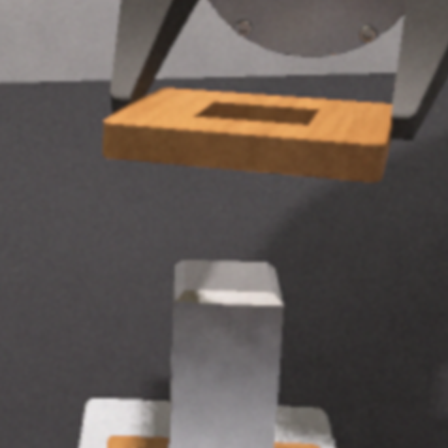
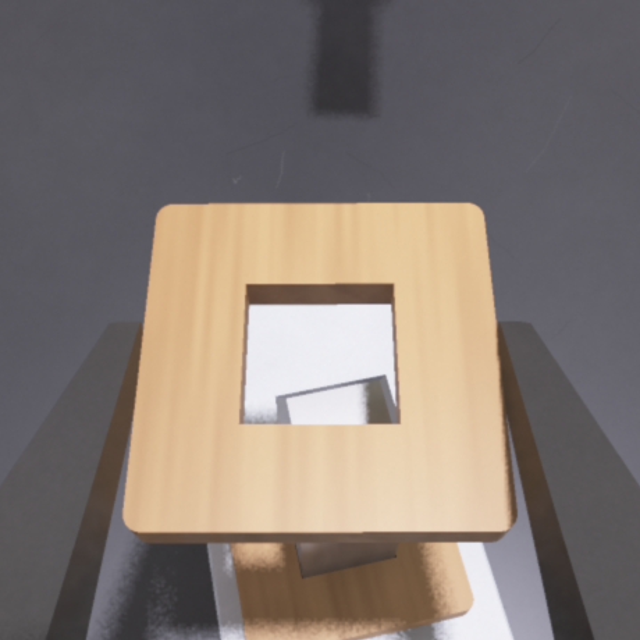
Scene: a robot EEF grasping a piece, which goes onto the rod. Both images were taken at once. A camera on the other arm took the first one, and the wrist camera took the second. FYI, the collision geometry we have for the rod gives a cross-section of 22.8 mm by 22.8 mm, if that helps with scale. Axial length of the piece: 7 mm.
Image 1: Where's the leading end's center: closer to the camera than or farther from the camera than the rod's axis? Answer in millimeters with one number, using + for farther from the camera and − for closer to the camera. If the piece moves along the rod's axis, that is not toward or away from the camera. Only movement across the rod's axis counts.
1
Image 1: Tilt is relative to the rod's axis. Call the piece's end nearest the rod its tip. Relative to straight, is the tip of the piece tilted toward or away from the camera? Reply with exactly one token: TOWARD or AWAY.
TOWARD
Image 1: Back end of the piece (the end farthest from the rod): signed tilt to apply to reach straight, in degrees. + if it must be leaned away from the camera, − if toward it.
-3.6°
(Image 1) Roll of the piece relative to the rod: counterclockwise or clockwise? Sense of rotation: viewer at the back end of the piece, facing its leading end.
clockwise
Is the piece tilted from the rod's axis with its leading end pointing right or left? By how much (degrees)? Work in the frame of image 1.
left, 1.0°
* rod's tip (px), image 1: (227, 275)
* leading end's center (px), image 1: (256, 146)
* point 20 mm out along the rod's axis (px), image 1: (231, 189)
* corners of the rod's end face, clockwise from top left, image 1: (183, 260), (266, 262), (273, 293), (184, 289)
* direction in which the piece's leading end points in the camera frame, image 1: [-0.03, 0.97, 0.25]
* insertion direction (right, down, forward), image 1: [0.00, 0.95, 0.30]
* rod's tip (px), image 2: (344, 432)
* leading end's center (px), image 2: (320, 370)
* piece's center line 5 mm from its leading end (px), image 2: (320, 356)
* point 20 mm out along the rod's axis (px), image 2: (347, 386)
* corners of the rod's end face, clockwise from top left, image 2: (286, 398), (379, 380), (405, 468), (306, 489)
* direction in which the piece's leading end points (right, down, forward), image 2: [0.01, 0.47, 0.88]
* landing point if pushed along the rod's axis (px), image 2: (320, 441)
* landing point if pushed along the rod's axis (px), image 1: (249, 275)
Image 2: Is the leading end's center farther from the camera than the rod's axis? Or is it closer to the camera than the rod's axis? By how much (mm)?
closer, 2 mm
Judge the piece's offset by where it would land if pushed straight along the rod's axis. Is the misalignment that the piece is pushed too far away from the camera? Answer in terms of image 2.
No
